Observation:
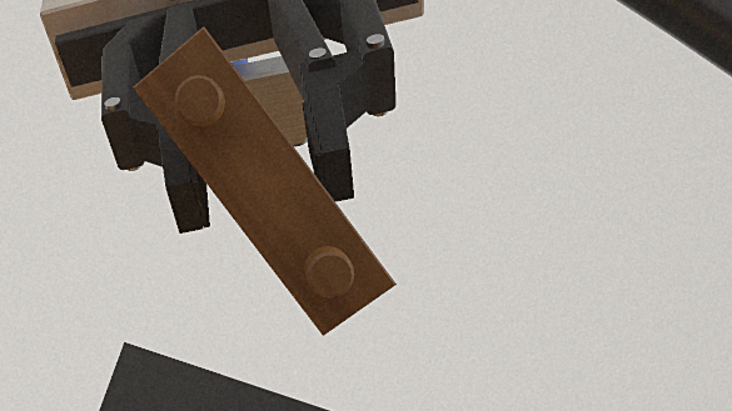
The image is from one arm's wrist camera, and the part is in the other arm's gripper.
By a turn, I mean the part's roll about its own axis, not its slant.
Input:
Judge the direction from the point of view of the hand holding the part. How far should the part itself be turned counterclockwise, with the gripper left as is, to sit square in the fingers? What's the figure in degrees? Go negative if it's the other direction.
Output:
26
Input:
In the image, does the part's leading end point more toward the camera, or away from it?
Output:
toward
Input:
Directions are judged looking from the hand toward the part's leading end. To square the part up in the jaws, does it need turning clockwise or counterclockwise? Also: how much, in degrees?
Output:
counterclockwise, 26°
